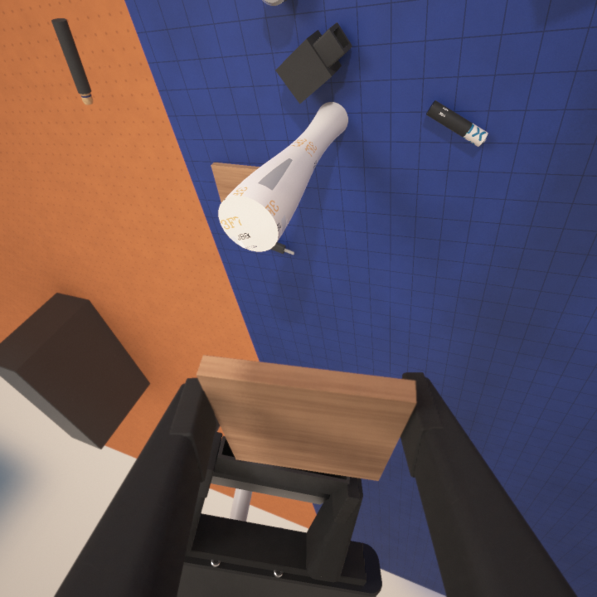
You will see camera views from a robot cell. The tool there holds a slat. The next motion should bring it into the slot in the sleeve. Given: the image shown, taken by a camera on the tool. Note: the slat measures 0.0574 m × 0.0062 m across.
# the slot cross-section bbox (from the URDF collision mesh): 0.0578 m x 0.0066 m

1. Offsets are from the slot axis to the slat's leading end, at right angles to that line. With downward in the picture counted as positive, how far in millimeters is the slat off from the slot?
+5.3 mm

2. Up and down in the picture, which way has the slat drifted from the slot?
Down

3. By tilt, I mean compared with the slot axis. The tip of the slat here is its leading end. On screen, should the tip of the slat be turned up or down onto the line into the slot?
up

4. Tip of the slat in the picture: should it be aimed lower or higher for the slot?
higher

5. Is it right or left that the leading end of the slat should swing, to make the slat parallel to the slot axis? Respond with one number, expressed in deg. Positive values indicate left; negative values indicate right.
15

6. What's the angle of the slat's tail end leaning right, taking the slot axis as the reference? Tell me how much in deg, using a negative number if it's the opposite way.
-15

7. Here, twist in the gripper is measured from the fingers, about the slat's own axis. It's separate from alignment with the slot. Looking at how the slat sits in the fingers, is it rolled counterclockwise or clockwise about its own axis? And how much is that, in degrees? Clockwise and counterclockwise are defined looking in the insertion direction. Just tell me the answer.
Clockwise, 9°
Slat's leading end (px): (306, 462)
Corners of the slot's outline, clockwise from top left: (225, 439), (347, 464), (346, 479), (221, 454)
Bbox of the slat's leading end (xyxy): [236, 444, 378, 481]
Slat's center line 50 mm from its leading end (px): (305, 412)
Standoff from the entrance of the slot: 20.5 mm
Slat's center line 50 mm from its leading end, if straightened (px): (349, 424)
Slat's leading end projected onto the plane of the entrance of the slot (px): (295, 472)
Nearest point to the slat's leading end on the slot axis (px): (297, 448)
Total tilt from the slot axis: 16°
